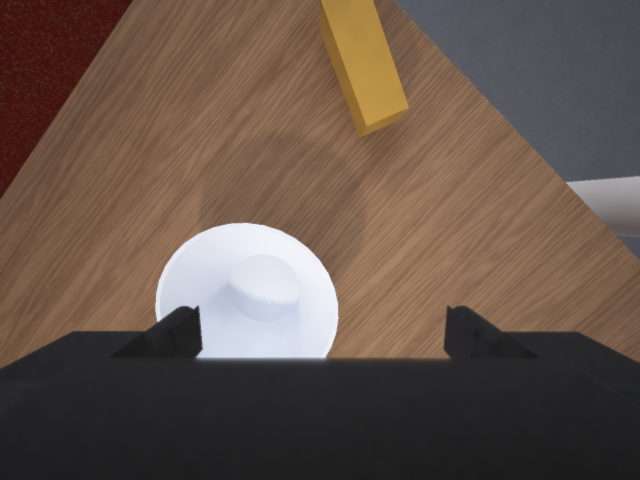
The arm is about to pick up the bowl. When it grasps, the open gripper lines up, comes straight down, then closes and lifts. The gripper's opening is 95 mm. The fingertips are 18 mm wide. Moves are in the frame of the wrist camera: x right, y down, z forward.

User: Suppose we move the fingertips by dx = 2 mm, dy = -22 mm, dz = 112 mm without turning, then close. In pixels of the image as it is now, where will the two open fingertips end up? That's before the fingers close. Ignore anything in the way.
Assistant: [268, 253] and [379, 253]

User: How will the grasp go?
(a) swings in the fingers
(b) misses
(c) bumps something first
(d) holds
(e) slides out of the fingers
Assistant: a

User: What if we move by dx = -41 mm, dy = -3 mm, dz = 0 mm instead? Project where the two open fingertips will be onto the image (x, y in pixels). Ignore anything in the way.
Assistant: [95, 319] and [338, 319]

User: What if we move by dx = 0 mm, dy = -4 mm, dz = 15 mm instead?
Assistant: [217, 307] and [428, 306]

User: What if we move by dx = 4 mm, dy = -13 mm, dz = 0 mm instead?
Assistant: [212, 295] and [456, 295]
